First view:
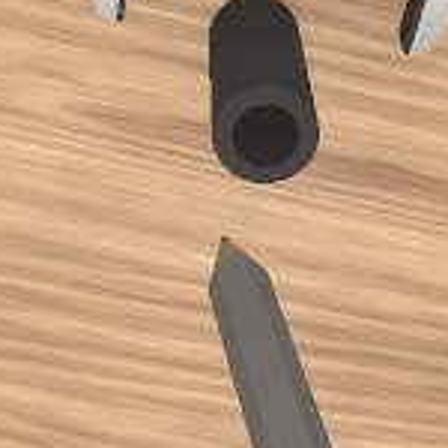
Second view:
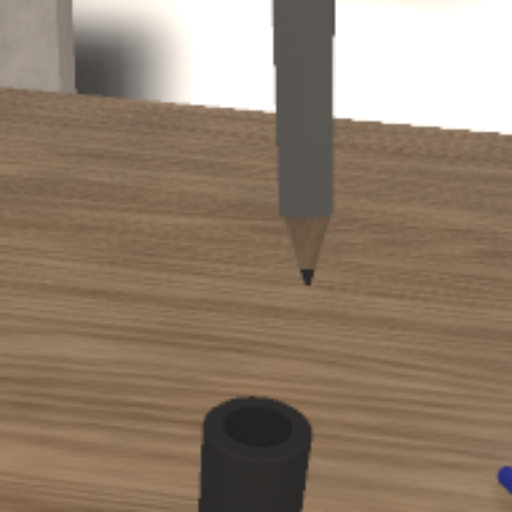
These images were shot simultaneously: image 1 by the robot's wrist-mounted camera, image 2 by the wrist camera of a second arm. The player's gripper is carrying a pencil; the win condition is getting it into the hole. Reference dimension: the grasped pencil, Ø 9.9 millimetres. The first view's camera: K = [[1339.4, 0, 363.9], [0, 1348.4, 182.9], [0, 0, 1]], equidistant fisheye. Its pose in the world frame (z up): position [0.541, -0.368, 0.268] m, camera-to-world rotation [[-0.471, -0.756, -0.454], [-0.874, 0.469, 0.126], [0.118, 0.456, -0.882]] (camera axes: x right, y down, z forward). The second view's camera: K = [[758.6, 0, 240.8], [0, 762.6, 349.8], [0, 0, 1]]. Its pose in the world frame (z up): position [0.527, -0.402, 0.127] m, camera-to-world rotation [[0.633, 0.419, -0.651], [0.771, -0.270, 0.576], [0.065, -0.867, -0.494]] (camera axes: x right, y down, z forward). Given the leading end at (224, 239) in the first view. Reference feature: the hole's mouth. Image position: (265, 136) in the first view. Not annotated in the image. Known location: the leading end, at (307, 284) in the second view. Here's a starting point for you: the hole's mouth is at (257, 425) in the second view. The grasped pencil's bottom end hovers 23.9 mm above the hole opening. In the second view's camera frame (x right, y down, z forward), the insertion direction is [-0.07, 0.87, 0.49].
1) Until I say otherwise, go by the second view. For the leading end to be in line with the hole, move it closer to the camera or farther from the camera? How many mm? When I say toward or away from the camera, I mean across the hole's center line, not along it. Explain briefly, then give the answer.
The second view: leading end at (307, 284), hole at (257, 425)
The first view: leading end at (224, 239), hole at (265, 136)
Let g be the gap along the axis, d the offset away from the second view's camera, and s the offset to the right in the second view
s ≈ 6.0 mm
In the second view it looks 24.7 mm out along the axis: 0.82 g + 0.58 d - 0.02 s = 24.7
In the first view it looks 16.0 mm out along the axis: 0.43 g + 0.84 d - 0.33 s = 16.0
Solving: g = 23.7 mm, d = 9.3 mm
So: Closer, 9.3 mm
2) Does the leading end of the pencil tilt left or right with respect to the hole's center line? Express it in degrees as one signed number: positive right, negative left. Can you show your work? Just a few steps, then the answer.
Leading end at (307, 284)
30 mm back along its center line: (305, 105)
If it were straight, that would be at (329, 104)
The difference has a component of 23.7 px left
At about 6.61 px/mm, that's 23.7 / 6.61 = 3.6 mm
Its back end leans asin(3.6 / 30) = 7° that way, so its leading end points right
So: 7
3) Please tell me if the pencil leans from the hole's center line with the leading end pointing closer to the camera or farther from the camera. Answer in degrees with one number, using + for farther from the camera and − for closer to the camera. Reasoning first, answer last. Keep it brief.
Leading end at (307, 284)
30 mm back along its center line: (305, 105)
If it were straight, that would be at (329, 104)
The difference has a component of 1.8 px closer to the camera
At about 1.38 px/mm, that's 1.8 / 1.38 = 1.3 mm
Its back end leans asin(1.3 / 30) = 2° that way, so its leading end points farther from the camera
So: 2
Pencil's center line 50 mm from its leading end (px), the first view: (281, 416)
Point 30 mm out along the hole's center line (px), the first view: (275, 216)
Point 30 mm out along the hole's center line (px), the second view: (272, 269)
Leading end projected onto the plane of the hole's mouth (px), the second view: (293, 401)
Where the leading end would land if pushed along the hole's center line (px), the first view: (220, 174)
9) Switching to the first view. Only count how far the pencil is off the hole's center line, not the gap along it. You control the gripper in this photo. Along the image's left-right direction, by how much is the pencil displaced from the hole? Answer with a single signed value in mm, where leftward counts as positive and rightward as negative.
+8.7 mm
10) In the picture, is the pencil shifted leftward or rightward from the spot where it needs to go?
It's shifted leftward.
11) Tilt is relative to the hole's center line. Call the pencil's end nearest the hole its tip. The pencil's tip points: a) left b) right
a
